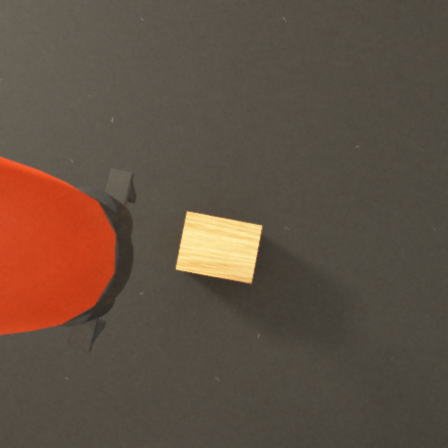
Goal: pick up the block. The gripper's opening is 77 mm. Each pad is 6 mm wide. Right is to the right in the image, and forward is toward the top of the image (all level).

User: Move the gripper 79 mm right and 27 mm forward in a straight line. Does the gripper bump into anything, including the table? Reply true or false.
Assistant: false
